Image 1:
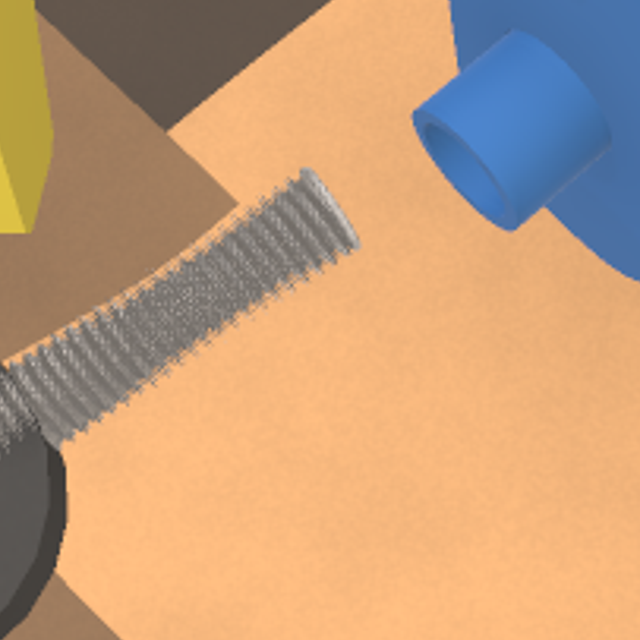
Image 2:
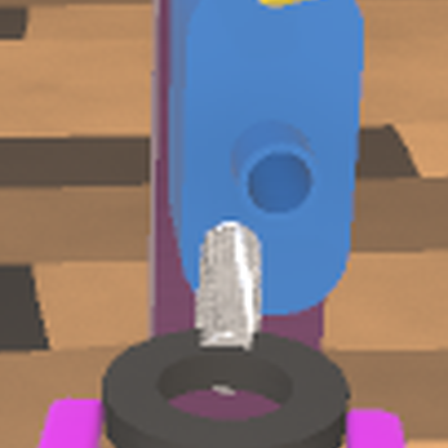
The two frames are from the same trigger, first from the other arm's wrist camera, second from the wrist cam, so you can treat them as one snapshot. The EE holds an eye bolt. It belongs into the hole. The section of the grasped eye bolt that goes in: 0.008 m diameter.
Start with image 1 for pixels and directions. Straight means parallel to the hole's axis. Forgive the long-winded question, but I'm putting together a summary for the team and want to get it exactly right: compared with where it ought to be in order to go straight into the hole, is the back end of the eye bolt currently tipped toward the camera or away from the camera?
Away

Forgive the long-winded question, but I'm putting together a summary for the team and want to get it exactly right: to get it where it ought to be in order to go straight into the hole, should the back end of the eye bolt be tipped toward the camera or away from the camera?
Toward

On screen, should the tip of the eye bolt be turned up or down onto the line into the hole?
up

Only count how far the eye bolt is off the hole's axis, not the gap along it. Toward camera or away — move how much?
8.7 mm toward the camera.

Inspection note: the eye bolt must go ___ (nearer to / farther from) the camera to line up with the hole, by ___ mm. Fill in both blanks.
Nearer to, 8.7 mm

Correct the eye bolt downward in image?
Yes

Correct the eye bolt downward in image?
Yes
